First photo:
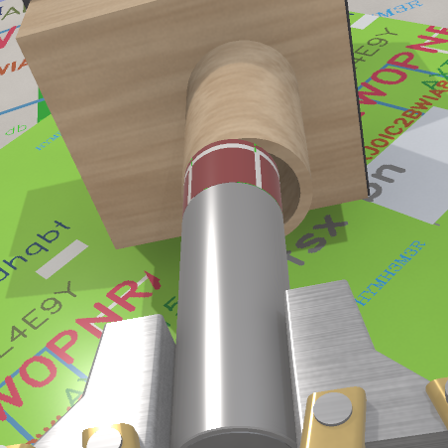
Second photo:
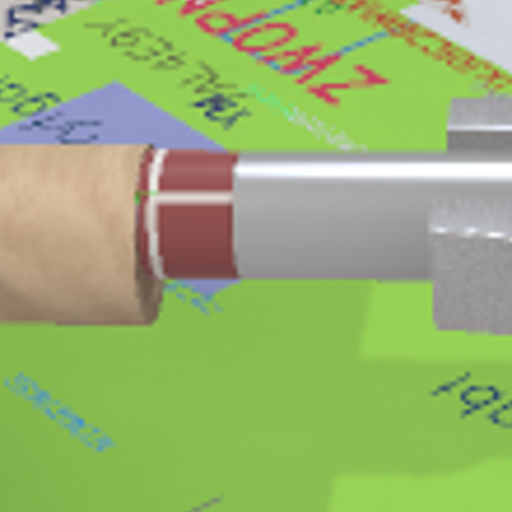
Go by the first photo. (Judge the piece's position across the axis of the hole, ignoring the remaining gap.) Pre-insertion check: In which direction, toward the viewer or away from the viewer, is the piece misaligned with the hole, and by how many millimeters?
Toward the viewer, 4.1 mm
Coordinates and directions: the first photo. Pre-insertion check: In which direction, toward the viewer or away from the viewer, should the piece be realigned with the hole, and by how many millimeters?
Away from the viewer, 4.1 mm
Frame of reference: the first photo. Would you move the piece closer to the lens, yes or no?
No
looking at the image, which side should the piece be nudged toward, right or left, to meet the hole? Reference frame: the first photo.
right
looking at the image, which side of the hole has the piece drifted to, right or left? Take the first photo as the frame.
left
